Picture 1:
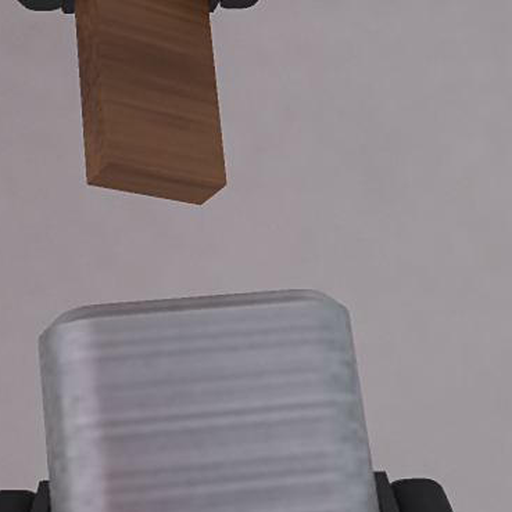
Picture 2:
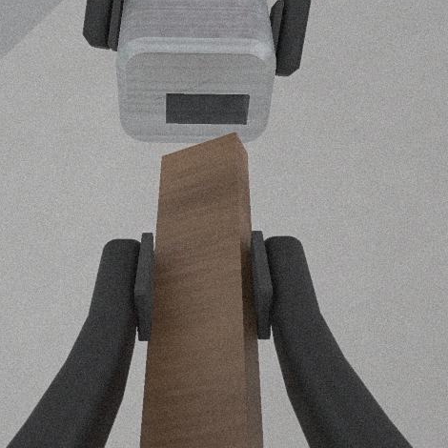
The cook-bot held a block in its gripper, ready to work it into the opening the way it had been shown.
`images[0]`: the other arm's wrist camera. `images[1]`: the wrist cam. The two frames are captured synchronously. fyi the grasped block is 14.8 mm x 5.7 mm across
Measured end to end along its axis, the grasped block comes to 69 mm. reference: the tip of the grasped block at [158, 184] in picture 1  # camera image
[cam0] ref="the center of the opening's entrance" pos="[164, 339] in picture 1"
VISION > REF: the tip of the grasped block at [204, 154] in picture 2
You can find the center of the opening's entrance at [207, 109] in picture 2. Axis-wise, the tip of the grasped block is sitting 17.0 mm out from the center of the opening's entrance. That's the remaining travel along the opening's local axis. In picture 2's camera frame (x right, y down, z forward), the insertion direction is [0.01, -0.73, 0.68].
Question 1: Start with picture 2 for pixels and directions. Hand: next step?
Turn the block 26° clockwise, as seen from its tail end. Move the block 3.3 mm away from the camera. Then slide it straight in.
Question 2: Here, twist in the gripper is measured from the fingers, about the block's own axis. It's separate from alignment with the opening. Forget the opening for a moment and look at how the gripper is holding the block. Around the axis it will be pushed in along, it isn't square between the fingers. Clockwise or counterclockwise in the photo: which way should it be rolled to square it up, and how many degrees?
clockwise, 23 degrees
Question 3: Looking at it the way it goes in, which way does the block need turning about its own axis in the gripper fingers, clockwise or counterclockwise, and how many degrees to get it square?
23° clockwise
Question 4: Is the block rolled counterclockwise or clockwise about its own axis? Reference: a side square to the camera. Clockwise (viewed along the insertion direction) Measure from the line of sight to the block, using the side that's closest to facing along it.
counterclockwise
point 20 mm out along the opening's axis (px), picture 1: [146, 174]
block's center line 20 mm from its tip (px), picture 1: [144, 26]
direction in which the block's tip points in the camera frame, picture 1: [0.09, 0.97, -0.21]
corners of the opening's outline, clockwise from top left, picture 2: [165, 93], [250, 94], [246, 124], [166, 123]
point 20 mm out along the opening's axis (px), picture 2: [209, 178]
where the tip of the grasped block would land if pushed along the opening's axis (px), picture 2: [203, 96]
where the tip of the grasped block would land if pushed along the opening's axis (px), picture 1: [174, 329]
